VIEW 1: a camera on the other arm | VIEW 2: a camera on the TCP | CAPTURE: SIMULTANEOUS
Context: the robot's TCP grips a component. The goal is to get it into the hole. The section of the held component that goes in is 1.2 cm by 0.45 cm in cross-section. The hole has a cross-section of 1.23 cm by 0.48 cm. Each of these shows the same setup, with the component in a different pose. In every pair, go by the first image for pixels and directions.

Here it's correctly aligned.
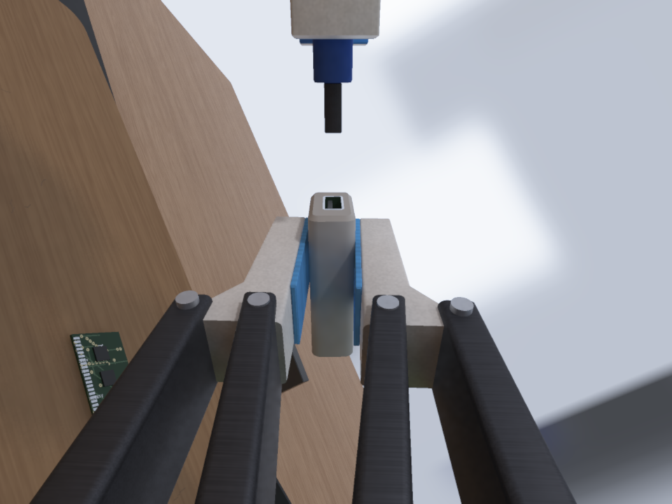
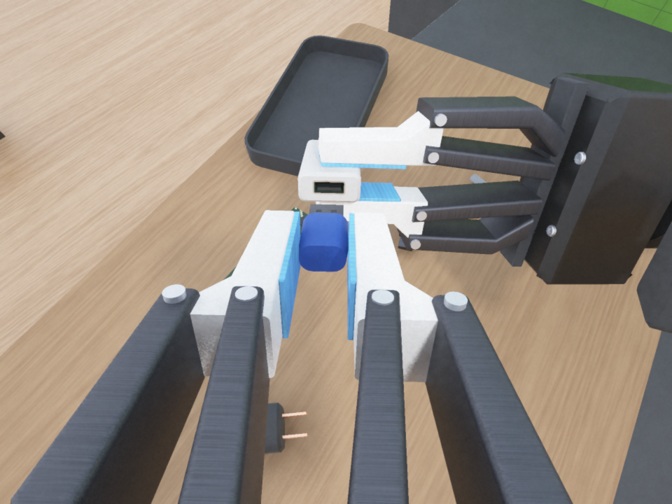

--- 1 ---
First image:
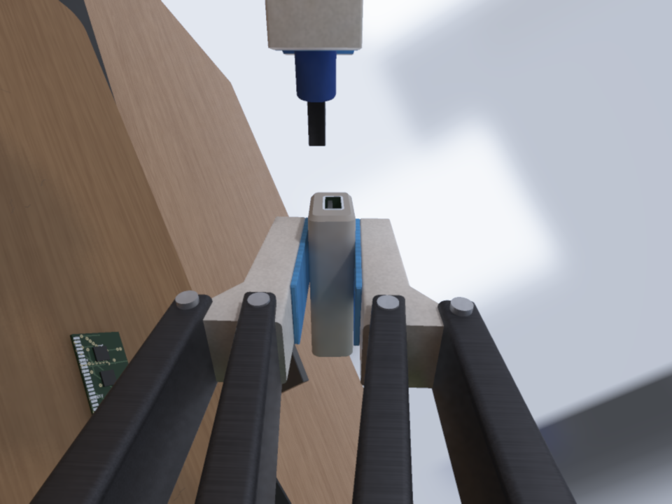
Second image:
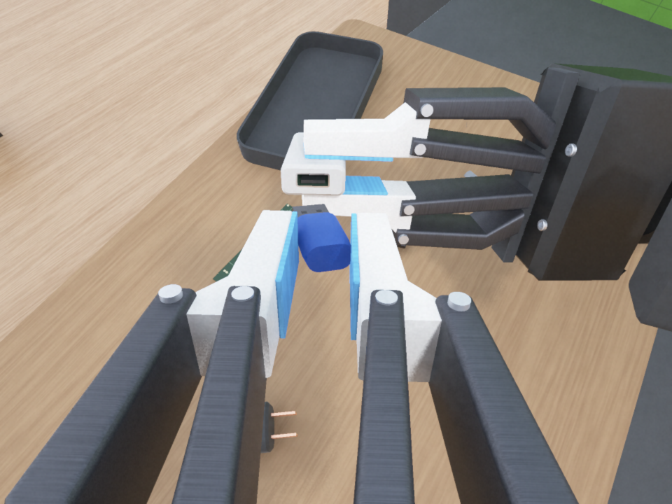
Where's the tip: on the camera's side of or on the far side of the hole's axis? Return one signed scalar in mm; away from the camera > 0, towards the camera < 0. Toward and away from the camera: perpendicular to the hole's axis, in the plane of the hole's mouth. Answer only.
0.3
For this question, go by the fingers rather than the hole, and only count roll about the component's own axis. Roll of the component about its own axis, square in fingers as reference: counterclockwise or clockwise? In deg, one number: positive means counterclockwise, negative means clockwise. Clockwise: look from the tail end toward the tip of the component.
0
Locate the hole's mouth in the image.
(333, 202)

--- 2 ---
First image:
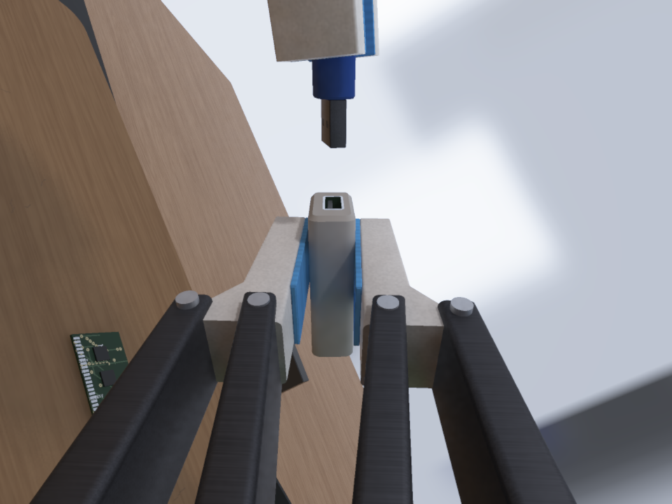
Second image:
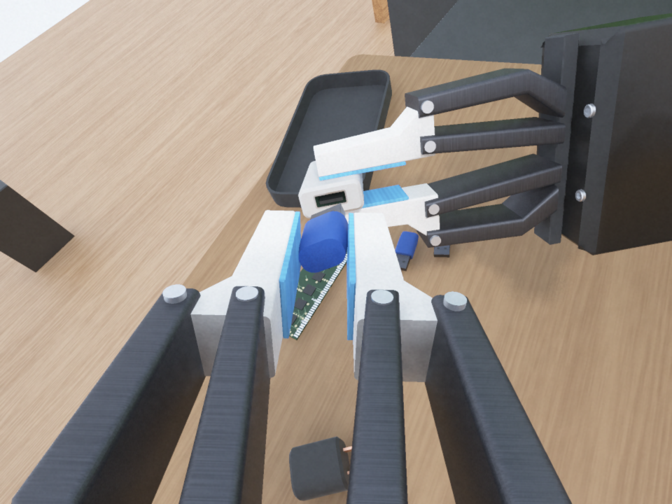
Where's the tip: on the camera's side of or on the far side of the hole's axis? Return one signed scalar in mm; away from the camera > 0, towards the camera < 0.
0.0
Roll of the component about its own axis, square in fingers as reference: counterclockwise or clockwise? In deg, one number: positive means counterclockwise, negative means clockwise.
25
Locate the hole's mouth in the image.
(333, 202)
